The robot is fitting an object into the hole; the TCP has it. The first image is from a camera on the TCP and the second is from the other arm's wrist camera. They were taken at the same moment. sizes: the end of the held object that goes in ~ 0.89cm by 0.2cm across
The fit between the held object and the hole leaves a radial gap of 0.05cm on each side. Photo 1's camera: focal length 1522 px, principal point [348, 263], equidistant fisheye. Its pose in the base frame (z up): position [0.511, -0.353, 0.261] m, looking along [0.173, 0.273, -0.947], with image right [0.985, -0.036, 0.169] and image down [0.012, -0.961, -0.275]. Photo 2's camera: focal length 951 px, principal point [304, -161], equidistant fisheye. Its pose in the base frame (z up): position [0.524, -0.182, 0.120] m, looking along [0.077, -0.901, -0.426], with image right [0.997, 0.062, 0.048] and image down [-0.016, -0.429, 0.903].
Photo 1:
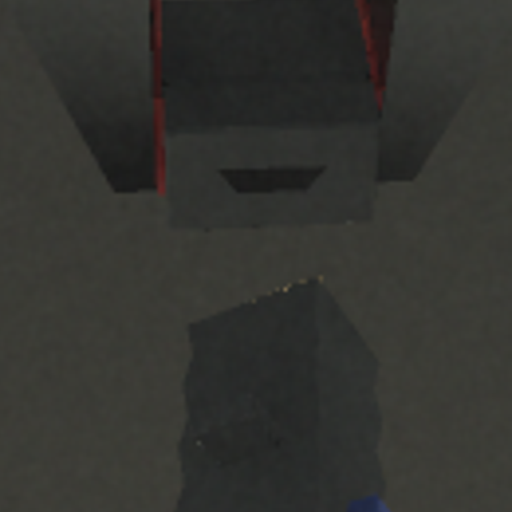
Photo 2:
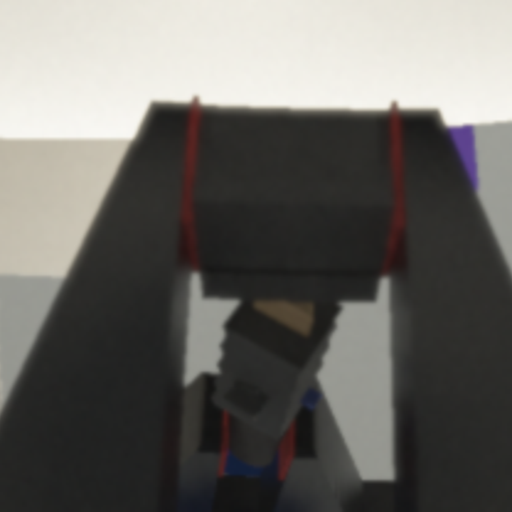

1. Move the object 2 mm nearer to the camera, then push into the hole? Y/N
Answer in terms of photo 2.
No. Swing the object's rear end 5° to the right, pivoting on its tip. Turn it 29° clockwise, as seen from its rear end. Then make that move, and guide it straight in.
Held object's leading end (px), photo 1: [285, 296]
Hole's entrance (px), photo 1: [272, 180]
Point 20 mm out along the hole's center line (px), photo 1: [290, 327]
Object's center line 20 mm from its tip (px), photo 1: [283, 465]
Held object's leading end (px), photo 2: [288, 296]
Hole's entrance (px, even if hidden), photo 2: [290, 258]
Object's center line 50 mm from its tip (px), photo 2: [257, 421]
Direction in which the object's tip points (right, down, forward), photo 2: [0.13, -0.82, -0.56]
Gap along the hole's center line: 14 mm
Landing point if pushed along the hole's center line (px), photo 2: [291, 245]
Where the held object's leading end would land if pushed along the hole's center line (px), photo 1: [273, 194]
